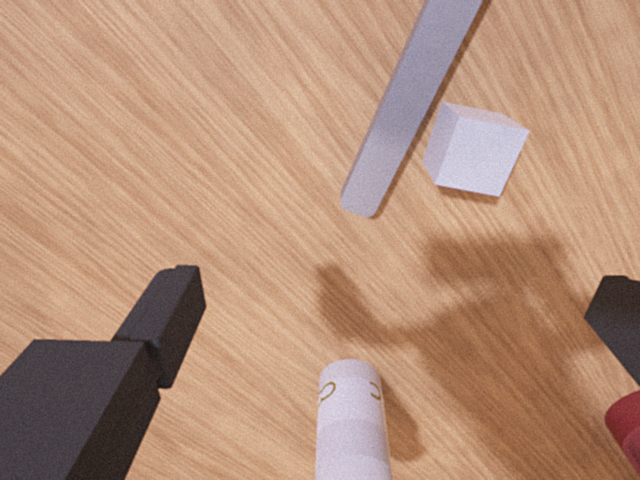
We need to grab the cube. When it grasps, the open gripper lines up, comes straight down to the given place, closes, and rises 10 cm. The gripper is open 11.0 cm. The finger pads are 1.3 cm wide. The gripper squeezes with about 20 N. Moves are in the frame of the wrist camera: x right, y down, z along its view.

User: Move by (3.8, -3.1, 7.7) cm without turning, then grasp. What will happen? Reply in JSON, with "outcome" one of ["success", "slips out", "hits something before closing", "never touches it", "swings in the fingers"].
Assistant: {"outcome": "never touches it"}

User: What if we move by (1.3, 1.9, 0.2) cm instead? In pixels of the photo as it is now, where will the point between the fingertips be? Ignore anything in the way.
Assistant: (438, 356)

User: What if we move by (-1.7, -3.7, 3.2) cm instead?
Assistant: (331, 179)
